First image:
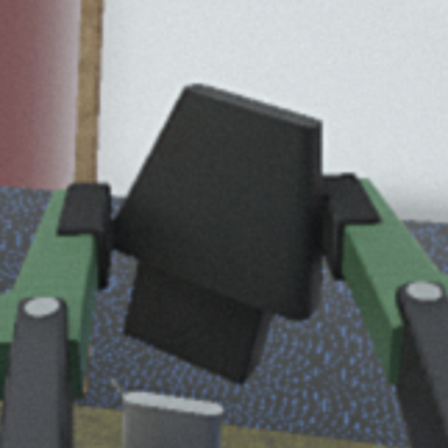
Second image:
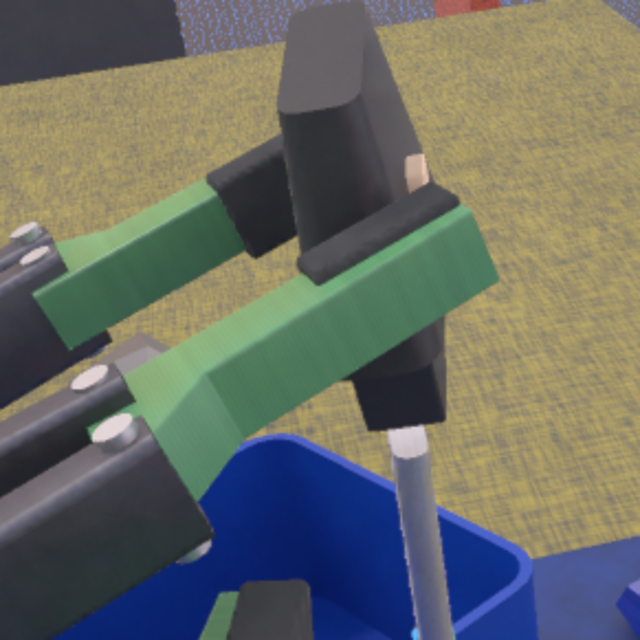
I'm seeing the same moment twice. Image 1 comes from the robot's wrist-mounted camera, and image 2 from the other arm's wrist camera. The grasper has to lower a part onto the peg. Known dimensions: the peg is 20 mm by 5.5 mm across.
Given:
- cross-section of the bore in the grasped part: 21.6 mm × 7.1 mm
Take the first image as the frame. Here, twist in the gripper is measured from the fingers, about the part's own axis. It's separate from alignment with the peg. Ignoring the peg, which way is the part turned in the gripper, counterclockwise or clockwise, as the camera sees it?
It's turned clockwise in the gripper.
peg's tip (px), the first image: (172,402)
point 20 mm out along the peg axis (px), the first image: (178,304)
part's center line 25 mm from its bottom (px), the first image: (220,232)
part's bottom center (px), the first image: (190,348)
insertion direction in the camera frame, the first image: [-0.05, 0.99, 0.11]
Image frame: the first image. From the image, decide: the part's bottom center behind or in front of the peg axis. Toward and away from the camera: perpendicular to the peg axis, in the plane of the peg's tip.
behind
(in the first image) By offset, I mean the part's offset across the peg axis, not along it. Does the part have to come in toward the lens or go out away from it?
in
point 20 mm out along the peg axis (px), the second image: (388,307)
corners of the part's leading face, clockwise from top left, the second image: (372,319), (445,308), (447,423), (367,434)
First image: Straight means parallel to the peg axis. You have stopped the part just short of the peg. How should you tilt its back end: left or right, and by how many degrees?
Left, 10°
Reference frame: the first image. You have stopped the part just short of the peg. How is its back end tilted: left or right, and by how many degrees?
Right, 10°
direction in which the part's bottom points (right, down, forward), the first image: [-0.22, 0.94, 0.26]
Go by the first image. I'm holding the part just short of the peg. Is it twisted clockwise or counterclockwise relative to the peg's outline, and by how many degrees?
Clockwise, 9 degrees.
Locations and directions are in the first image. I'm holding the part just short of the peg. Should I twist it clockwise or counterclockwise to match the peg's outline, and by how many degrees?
Counterclockwise, 9 degrees.
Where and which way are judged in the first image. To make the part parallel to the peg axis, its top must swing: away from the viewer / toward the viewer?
away
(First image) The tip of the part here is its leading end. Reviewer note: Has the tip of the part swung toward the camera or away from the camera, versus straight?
The tip has swung 9° away from the camera.
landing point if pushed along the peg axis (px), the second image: (416,431)
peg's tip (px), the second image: (404,424)
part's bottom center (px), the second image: (408,368)
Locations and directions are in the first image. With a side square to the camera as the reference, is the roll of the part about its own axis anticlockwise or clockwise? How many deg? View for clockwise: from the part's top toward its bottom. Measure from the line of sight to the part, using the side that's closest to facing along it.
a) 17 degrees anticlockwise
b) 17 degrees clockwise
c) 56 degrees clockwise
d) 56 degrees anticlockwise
b
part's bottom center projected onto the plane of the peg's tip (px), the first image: (188,401)
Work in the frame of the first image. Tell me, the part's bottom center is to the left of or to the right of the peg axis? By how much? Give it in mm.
3 mm right
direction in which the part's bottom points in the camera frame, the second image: [0.18, 0.66, 0.73]
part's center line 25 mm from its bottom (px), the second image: (370,229)
